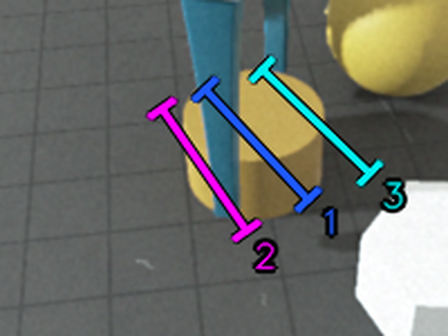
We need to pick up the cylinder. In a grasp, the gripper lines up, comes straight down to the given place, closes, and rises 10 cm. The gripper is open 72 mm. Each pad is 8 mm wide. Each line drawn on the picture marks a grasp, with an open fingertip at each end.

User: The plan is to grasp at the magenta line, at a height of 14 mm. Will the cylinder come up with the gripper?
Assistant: No.
